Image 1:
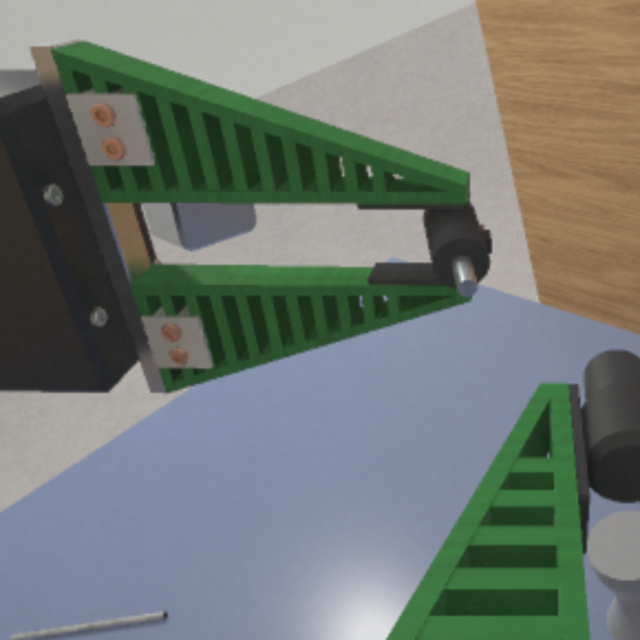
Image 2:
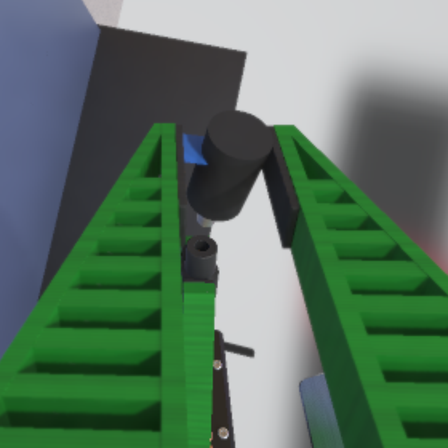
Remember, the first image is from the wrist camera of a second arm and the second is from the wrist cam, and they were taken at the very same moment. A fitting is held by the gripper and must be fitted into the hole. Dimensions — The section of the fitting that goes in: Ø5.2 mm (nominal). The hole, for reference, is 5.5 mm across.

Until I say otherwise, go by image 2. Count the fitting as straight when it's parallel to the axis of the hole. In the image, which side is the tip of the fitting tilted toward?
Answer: Left

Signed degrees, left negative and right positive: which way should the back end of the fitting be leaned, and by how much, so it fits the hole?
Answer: -10°

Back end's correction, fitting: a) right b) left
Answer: b

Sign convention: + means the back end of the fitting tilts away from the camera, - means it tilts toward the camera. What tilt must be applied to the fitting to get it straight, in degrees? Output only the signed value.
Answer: +11

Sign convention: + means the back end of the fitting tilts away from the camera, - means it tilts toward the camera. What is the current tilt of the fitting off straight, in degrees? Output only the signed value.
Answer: -11

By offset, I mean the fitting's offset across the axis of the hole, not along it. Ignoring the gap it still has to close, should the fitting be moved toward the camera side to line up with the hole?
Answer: No

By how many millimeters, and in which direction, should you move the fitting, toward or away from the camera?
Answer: 31.9 mm away from the camera

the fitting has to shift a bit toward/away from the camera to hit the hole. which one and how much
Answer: away, 31.9 mm
